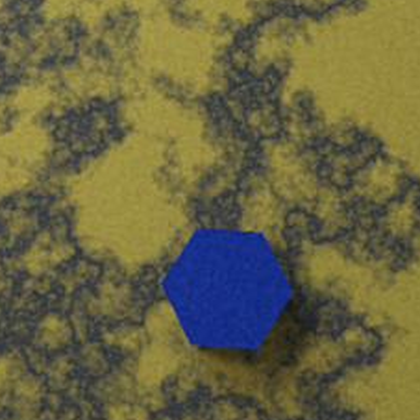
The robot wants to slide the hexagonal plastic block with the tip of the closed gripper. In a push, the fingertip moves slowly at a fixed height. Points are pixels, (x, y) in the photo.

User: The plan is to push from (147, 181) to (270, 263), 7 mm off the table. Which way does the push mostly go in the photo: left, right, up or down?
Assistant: right

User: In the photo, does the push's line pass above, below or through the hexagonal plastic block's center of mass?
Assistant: Above it

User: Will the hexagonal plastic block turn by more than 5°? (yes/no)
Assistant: yes
